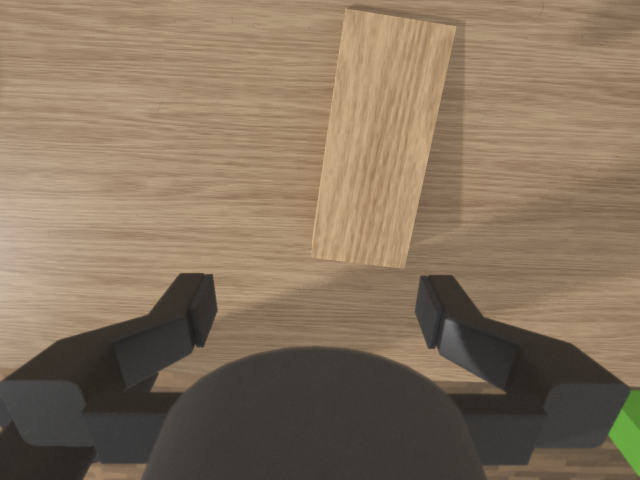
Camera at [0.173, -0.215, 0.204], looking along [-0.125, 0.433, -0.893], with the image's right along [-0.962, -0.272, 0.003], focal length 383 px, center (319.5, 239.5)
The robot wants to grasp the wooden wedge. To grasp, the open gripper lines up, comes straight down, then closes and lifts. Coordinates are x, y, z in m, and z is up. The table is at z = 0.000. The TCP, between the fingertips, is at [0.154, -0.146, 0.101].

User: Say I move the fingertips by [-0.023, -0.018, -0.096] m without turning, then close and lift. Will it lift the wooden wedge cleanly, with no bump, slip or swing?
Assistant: Yes.

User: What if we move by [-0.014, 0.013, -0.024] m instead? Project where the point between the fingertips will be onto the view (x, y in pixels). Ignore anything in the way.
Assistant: [342, 292]

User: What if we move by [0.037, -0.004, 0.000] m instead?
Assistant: [204, 254]

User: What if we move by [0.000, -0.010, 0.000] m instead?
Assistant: [325, 266]

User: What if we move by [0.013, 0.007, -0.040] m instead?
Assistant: [283, 244]
